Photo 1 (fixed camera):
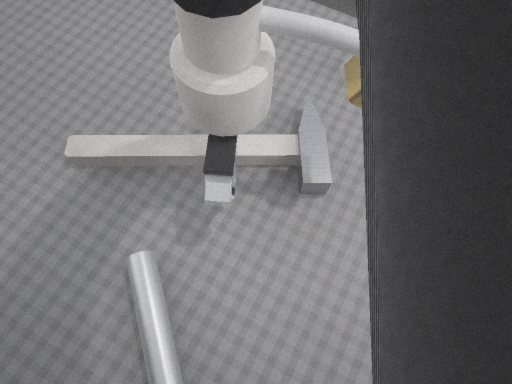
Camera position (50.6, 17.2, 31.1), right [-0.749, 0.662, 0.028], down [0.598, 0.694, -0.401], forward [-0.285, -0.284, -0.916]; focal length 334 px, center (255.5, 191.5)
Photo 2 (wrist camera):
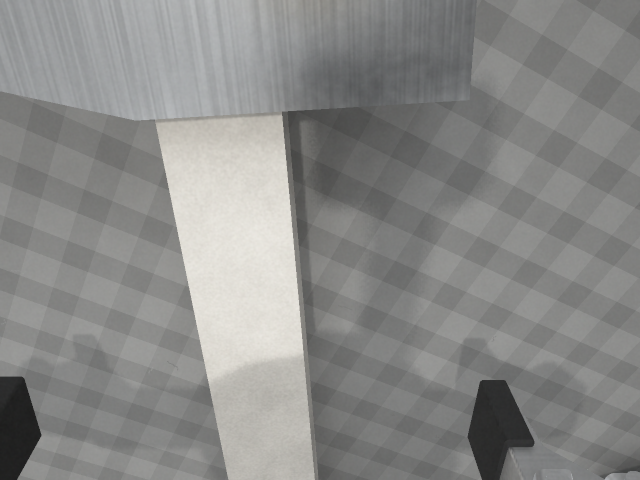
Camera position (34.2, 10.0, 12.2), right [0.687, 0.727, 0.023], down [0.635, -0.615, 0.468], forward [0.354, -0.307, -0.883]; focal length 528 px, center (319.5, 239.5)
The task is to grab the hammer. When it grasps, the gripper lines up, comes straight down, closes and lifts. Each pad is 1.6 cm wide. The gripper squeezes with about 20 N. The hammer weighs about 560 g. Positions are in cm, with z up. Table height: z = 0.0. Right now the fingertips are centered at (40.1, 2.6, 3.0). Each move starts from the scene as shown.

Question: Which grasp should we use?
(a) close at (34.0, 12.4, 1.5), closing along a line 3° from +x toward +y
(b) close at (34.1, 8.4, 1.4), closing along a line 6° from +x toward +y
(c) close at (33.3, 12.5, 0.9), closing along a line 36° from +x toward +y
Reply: (b)
